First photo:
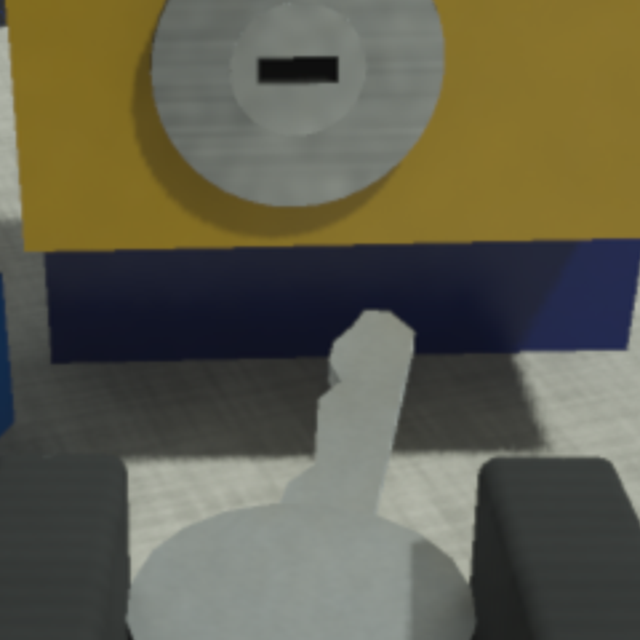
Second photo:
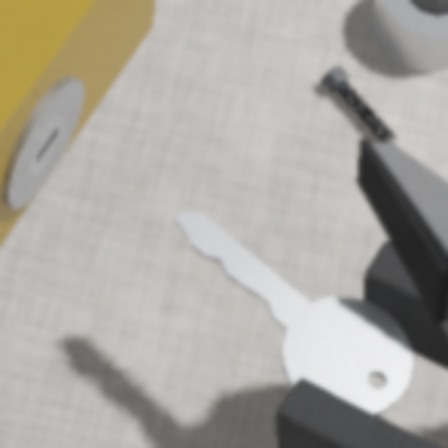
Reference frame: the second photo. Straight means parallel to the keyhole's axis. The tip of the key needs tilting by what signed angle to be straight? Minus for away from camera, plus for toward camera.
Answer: +6°
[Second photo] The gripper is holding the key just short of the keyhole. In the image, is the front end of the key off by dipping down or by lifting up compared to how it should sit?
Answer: up
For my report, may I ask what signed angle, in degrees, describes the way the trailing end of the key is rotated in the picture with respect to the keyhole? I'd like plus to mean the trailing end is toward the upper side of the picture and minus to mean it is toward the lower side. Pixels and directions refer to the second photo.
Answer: -12°
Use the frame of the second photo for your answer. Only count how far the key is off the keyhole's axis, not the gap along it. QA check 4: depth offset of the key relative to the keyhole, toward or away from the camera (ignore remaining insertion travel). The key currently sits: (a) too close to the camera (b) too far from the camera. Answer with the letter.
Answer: b
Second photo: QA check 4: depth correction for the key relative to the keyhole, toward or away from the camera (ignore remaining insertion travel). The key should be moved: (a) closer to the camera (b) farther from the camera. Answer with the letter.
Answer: a
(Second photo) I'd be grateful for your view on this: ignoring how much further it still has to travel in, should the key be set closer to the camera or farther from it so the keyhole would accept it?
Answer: closer
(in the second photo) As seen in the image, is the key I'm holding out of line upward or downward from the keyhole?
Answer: downward
